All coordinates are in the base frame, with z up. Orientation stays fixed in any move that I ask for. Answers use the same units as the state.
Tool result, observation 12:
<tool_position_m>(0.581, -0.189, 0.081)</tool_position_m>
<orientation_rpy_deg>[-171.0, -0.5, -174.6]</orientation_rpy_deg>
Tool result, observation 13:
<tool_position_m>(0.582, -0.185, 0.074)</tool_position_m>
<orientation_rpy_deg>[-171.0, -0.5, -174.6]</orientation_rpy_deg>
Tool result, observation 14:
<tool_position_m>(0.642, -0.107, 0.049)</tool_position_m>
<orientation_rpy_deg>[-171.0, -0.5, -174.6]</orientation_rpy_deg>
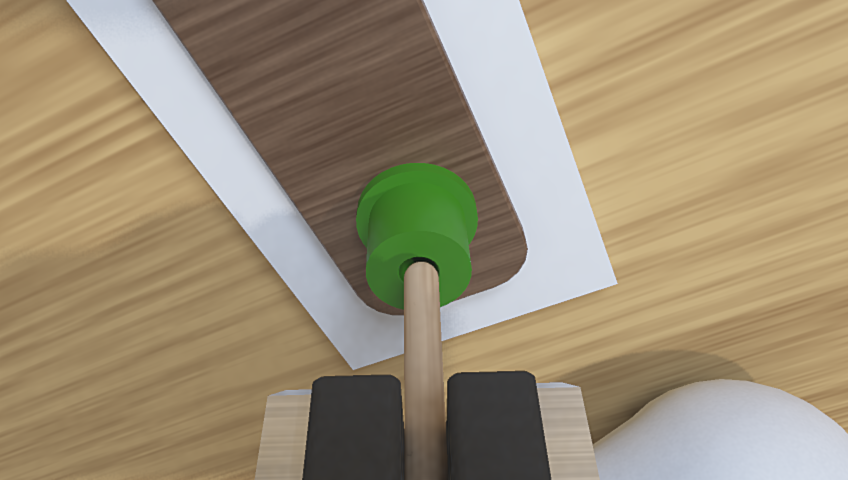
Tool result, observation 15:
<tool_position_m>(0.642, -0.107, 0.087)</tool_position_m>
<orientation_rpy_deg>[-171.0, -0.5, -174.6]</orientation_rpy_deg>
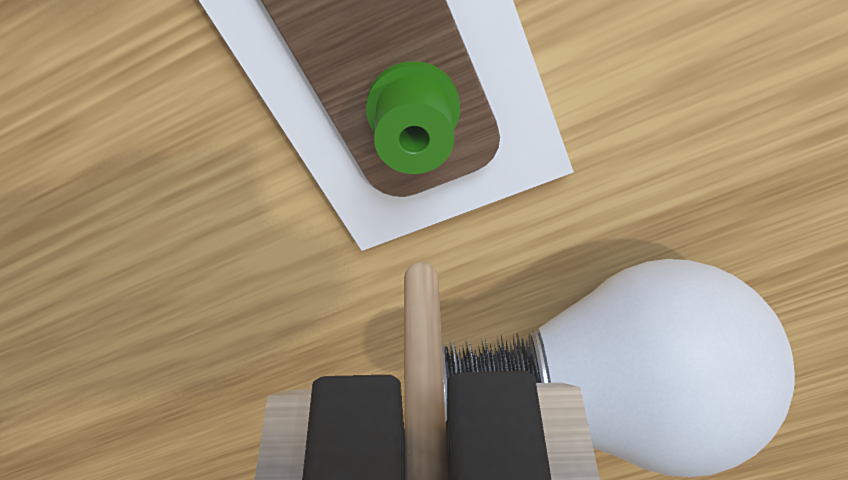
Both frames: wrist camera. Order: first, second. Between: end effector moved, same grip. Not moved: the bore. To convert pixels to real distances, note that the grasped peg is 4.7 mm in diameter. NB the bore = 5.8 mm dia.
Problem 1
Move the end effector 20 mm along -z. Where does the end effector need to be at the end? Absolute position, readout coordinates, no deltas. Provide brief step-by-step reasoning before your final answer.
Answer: Now at (0.642, -0.107, 0.087)
Move by (0.000, 0.000, -0.020)
x: 0.642 + 0.000 = 0.642
y: -0.107 + 0.000 = -0.107
z: 0.087 - 0.020 = 0.067
So: (0.642, -0.107, 0.067)
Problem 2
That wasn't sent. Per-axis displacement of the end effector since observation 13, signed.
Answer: (0.060, 0.078, 0.013)
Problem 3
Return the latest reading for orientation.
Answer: [-171.0, -0.5, -174.6]
